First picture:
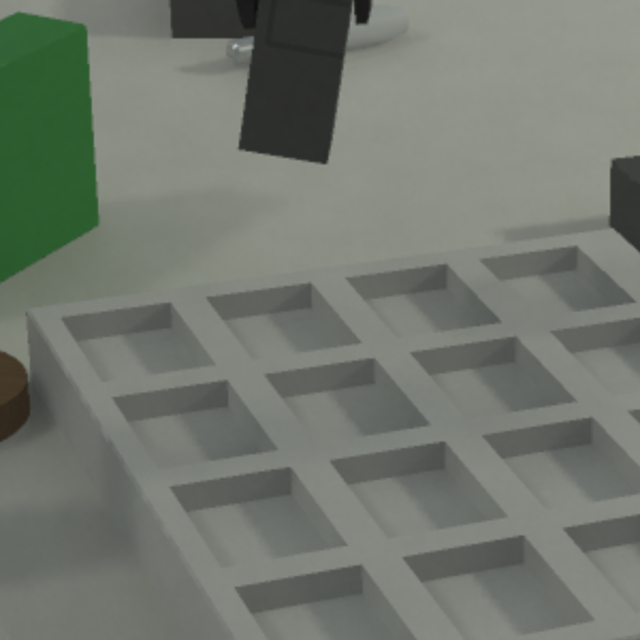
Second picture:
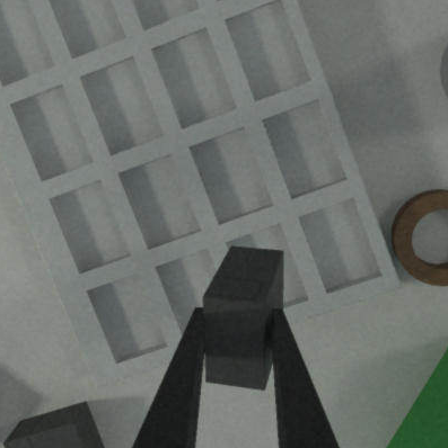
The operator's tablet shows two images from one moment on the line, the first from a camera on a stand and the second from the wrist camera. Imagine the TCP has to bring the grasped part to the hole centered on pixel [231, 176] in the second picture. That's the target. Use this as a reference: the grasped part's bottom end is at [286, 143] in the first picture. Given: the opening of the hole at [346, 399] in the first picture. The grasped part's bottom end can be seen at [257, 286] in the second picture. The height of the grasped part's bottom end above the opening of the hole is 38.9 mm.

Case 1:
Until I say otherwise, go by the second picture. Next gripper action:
Tilt the grasped part's rear end 9° right and 9° up in the image, pivoting on its leading end. Twist it 21° counterclockwise, as seen from its rear end. Move the grasped part 11.1 mm left and 27.3 mm up in the image. Then push it straight in.

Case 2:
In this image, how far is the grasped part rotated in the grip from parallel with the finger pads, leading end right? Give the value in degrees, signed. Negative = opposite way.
12
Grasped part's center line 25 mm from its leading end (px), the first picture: [306, 9]
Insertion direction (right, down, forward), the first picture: [-0.04, 0.89, 0.46]
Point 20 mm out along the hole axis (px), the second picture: [226, 186]
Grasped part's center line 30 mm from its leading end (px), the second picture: [234, 342]
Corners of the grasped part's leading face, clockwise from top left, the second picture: [231, 245], [283, 250], [283, 325], [232, 319]
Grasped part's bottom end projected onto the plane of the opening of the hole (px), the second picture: [261, 249]
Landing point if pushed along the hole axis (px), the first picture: [292, 337]

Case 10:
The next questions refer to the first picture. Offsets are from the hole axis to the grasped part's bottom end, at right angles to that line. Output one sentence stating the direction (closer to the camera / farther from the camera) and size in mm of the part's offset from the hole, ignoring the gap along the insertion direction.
The part is 27.9 mm farther from the camera.

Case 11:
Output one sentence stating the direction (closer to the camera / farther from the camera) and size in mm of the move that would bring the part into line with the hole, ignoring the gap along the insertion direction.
Move it 27.9 mm closer to the camera.

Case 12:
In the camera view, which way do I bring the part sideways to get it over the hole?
To the right
